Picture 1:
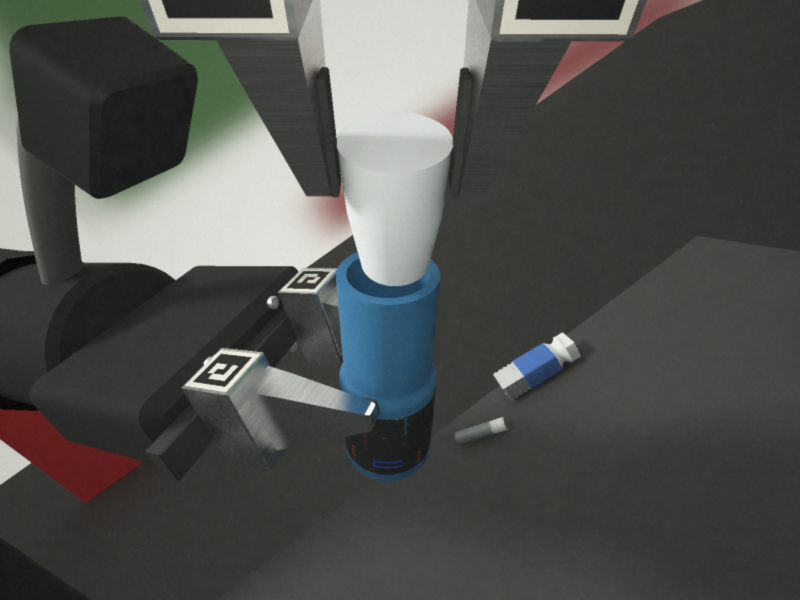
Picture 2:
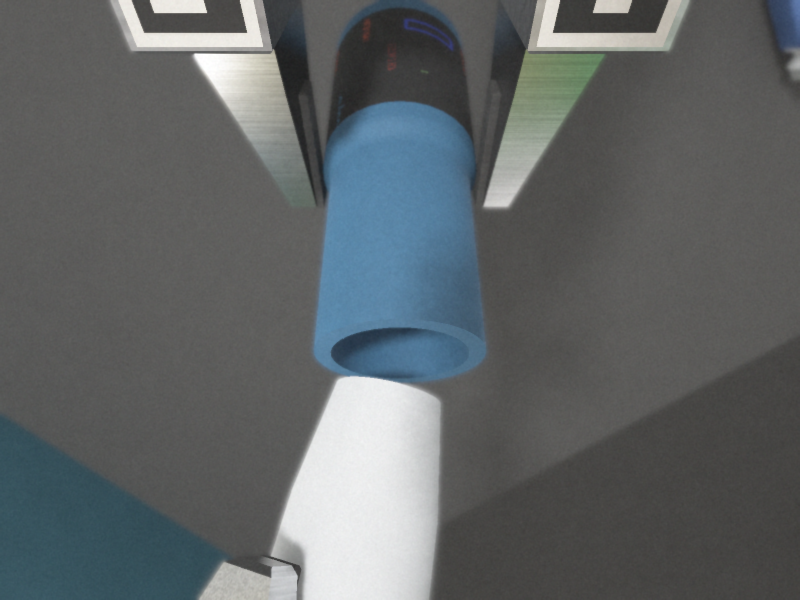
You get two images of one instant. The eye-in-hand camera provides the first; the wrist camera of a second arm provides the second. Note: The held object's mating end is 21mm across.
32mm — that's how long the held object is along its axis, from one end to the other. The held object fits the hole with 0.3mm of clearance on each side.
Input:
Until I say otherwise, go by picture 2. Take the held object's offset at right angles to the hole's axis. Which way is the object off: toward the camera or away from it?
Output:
Away from the camera, 2.6 mm.

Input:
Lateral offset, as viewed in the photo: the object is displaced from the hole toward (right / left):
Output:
Left

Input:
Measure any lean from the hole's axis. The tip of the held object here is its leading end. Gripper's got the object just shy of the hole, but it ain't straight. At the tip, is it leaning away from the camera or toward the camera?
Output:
Toward

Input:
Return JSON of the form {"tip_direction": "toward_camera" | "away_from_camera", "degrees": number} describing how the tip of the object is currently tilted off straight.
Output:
{"tip_direction": "toward_camera", "degrees": 4}

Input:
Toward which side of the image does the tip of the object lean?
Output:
Right
